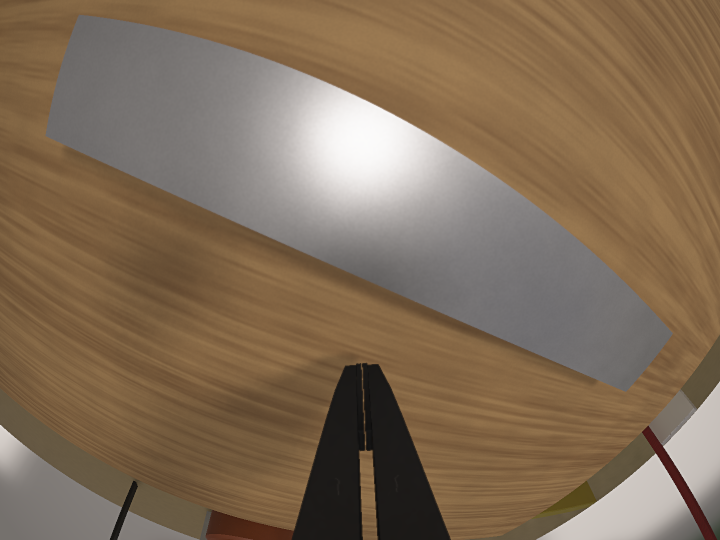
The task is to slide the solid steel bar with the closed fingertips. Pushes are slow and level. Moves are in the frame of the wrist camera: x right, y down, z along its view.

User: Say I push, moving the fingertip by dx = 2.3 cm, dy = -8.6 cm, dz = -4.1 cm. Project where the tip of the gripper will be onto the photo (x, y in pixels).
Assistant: [457, 66]

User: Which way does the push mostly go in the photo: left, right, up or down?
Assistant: up

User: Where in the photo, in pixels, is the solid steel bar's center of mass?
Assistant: [459, 238]

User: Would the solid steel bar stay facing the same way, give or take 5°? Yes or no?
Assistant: No
